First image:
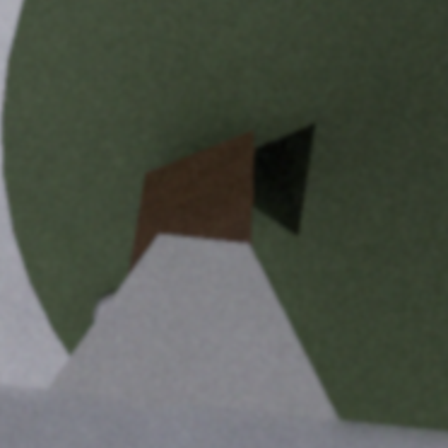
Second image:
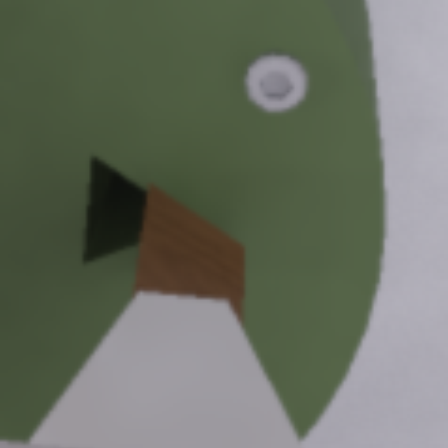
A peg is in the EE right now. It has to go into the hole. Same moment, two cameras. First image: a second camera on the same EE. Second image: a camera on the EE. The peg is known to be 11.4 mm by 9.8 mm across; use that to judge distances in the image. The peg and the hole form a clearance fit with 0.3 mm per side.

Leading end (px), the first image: (213, 180)
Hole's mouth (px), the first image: (271, 177)
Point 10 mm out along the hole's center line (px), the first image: (276, 223)
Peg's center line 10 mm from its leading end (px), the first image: (209, 228)
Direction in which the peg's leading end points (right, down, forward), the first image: [0.03, -0.53, 0.85]
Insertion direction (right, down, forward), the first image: [-0.02, -0.52, 0.85]
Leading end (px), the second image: (177, 238)
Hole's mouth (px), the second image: (122, 214)
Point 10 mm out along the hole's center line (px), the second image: (109, 258)
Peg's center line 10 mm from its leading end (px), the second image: (172, 284)
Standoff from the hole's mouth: 2.9 mm
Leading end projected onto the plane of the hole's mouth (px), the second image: (180, 226)
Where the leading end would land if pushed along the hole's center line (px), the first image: (212, 167)

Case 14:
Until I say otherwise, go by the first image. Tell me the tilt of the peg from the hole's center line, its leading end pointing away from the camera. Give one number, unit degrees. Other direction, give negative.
0

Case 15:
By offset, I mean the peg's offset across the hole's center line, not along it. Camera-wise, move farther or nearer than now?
Farther

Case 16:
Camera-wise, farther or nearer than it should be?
Nearer

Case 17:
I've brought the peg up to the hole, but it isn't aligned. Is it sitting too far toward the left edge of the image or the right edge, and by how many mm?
The left edge, 5.6 mm

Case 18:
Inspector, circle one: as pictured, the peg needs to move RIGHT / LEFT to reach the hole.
Right

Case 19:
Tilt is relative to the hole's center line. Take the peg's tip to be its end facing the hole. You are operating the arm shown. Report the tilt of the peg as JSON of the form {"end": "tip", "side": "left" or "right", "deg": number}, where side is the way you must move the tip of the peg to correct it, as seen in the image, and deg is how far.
{"end": "tip", "side": "left", "deg": 3}

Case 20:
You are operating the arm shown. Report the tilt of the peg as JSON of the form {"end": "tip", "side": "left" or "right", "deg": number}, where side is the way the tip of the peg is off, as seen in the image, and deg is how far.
{"end": "tip", "side": "right", "deg": 3}

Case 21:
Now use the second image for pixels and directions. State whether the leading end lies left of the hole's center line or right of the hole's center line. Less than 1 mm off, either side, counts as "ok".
Right

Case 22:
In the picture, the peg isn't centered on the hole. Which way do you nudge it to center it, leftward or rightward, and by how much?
Leftward, 5.8 mm
